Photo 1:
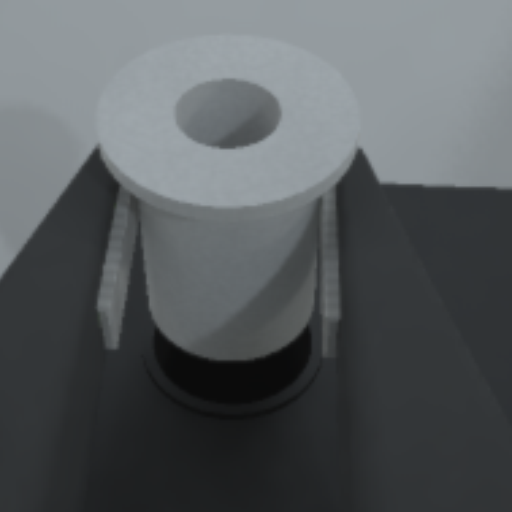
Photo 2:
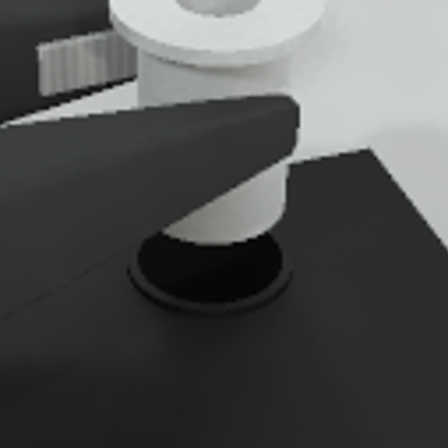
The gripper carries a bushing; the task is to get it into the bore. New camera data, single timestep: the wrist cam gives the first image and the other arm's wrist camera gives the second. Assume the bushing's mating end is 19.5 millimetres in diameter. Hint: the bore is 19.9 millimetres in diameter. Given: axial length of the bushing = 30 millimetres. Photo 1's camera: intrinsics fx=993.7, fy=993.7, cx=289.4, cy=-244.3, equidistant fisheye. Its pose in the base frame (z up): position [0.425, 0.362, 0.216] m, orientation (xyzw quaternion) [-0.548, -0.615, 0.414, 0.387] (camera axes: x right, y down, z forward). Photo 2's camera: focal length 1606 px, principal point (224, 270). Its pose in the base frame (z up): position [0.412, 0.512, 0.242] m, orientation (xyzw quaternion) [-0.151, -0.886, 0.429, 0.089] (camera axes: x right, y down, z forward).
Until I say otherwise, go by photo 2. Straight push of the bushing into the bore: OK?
Yes. It's lined up and straight, so slide it straight in.
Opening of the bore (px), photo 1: (232, 340)
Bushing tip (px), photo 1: (231, 295)
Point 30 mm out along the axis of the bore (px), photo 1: (228, 180)
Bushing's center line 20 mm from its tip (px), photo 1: (228, 182)
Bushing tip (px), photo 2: (211, 199)
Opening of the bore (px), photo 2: (210, 257)
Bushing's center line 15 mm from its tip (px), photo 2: (214, 102)
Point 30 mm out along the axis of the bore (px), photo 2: (215, 65)
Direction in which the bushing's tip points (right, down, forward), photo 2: [-0.03, 0.79, 0.62]
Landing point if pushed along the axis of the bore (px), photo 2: (209, 257)
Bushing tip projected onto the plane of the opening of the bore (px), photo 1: (232, 341)
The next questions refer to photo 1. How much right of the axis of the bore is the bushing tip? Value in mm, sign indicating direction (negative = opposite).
0.0
